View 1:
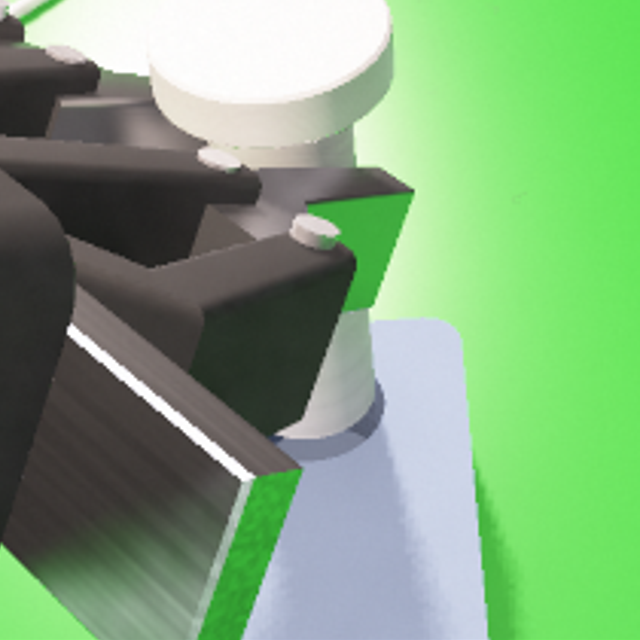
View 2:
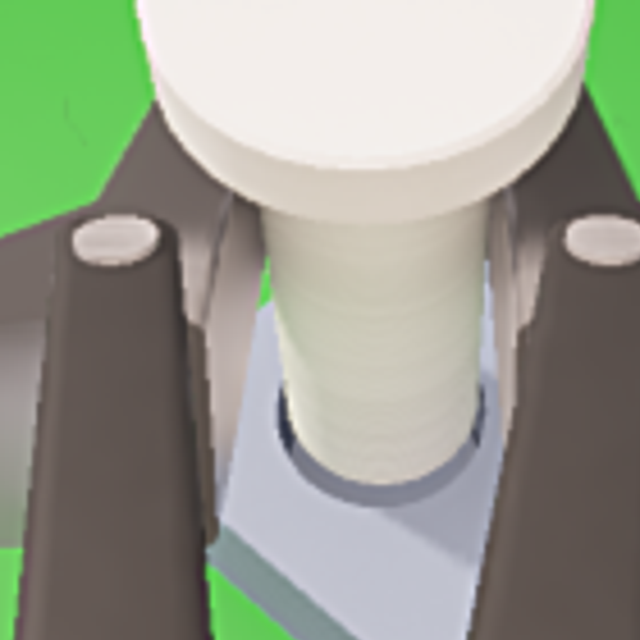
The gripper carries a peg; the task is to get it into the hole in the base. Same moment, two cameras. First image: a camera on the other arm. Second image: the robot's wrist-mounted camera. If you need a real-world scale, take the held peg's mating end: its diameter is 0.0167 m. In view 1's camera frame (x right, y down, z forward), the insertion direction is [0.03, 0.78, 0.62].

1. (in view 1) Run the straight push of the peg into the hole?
Yes. It's lined up and straight, so guide it straight in.
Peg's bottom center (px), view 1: (310, 390)
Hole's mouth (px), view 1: (312, 406)
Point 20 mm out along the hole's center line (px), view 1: (299, 294)
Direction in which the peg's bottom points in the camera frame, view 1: [0.03, 0.78, 0.62]
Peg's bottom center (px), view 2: (383, 395)
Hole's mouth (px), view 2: (381, 409)
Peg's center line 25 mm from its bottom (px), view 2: (377, 252)
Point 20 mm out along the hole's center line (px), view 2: (376, 302)
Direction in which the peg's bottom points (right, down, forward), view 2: [0.00, 0.54, 0.84]
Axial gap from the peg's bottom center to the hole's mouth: 0.0033 m
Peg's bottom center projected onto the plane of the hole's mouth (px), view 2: (383, 411)
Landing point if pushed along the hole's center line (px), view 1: (312, 408)
